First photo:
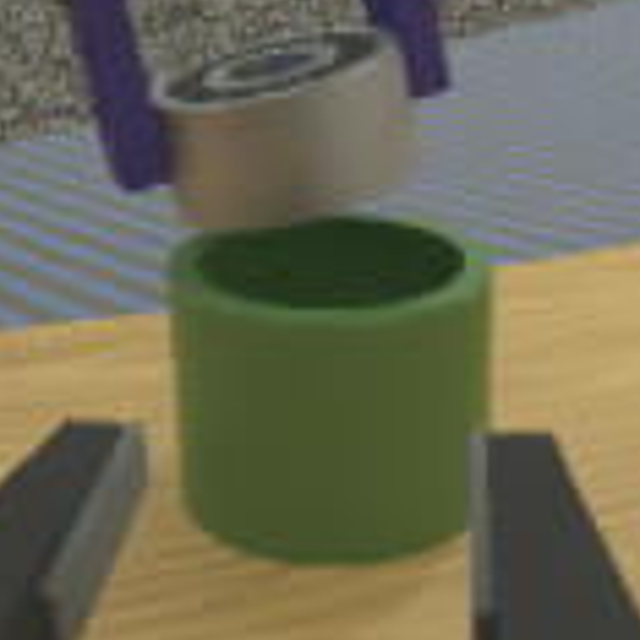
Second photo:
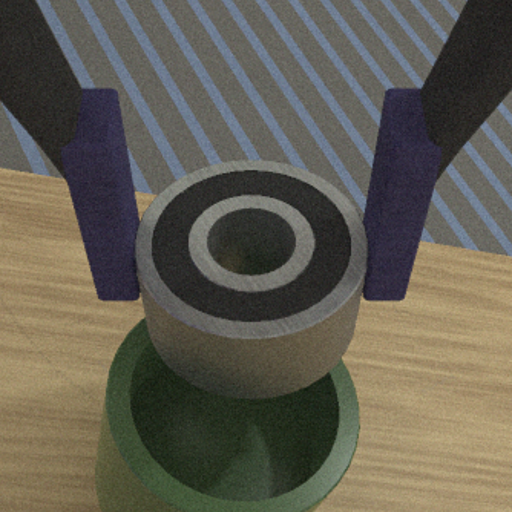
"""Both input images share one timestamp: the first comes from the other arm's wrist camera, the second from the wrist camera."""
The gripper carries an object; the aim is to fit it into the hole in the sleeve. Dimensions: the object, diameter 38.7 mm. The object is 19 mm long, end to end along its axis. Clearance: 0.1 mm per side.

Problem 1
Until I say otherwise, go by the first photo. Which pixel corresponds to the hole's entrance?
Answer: (330, 259)

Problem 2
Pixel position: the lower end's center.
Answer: (299, 179)

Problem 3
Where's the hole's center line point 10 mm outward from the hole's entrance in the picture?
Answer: (329, 193)

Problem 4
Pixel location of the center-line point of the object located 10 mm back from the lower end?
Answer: (283, 118)

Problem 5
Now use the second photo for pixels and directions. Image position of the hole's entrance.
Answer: (237, 398)

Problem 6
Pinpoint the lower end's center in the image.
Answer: (251, 307)

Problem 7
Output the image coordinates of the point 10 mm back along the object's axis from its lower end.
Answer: (251, 273)

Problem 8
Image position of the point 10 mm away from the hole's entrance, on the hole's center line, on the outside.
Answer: (249, 372)

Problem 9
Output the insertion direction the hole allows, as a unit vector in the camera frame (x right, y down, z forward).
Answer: [-0.22, 0.51, 0.83]

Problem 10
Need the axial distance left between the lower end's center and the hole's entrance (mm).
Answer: 7.8

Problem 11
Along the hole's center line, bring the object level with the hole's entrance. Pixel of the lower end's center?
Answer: (242, 329)

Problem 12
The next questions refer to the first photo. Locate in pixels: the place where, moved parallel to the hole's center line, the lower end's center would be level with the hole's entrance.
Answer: (300, 227)

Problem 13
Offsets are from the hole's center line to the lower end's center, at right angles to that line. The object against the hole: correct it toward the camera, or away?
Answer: toward the camera

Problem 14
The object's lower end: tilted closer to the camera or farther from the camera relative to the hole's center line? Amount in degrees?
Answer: 1.7° farther

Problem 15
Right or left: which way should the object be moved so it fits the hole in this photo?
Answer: right

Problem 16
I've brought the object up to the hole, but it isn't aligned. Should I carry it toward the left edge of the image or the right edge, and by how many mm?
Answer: The right edge, 4.4 mm

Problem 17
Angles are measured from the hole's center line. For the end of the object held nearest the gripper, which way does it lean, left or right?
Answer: left

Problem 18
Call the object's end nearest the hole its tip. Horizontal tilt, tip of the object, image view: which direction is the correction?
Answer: Left

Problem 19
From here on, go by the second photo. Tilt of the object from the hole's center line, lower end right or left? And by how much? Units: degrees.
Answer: 12.8° right

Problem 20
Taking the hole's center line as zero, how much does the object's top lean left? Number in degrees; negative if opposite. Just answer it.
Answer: 12.8
